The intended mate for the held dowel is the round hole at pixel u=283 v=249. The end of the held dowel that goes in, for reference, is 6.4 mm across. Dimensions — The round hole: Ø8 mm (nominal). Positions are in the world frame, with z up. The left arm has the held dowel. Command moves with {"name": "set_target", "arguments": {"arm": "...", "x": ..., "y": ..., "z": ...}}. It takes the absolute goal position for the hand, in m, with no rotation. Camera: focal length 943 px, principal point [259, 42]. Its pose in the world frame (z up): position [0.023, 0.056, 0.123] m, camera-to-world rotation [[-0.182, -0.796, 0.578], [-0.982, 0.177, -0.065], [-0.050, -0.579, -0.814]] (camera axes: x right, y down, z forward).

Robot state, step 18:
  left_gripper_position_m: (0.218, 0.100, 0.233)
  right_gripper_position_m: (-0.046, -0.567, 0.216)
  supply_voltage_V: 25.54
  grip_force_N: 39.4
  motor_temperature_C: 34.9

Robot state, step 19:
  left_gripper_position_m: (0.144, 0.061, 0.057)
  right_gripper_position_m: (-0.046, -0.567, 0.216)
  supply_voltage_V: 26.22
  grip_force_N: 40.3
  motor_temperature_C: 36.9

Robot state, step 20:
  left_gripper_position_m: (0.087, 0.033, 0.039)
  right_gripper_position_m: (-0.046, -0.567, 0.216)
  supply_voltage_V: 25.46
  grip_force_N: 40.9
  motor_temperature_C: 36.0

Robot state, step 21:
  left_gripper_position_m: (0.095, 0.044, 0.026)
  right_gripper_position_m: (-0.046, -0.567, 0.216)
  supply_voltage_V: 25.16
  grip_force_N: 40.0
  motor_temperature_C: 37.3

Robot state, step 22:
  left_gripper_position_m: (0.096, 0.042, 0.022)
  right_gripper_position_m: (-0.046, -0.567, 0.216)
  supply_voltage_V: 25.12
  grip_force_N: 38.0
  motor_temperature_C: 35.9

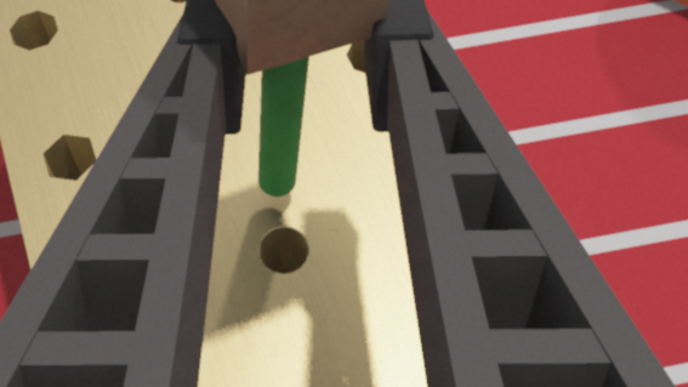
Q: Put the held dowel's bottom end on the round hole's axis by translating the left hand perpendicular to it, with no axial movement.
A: {"name": "set_target", "arguments": {"arm": "left", "x": 0.086, "y": 0.043, "z": 0.022}}
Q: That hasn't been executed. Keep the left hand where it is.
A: {"name": "set_target", "arguments": {"arm": "left", "x": 0.096, "y": 0.042, "z": 0.022}}
